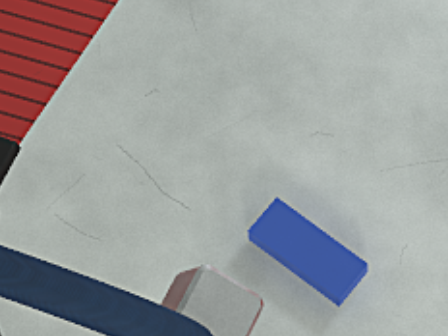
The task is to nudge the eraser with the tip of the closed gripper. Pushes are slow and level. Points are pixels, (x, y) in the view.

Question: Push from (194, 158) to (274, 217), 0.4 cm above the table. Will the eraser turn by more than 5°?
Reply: No
